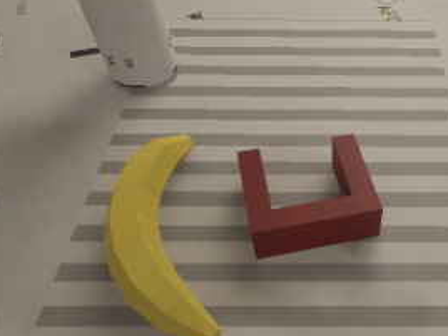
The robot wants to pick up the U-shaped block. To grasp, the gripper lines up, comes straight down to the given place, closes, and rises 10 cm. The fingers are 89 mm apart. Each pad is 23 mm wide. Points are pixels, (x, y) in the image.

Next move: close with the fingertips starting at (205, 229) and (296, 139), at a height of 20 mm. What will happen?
It's held firmly, and lifts cleanly.
